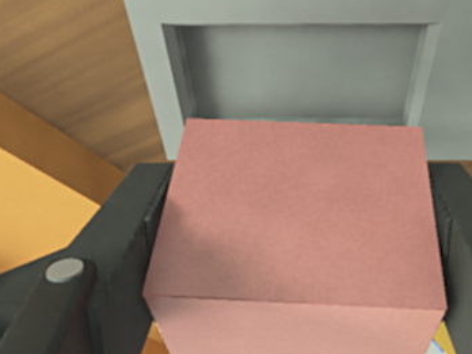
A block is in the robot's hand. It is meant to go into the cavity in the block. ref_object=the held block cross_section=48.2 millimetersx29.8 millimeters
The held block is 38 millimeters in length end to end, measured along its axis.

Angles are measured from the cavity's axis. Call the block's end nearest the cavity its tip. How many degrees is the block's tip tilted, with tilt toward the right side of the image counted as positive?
3°

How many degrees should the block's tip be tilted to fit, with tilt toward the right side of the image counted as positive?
-3°

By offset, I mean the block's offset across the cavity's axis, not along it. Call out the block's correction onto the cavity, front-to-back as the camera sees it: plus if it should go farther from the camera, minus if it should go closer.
-10.4 mm
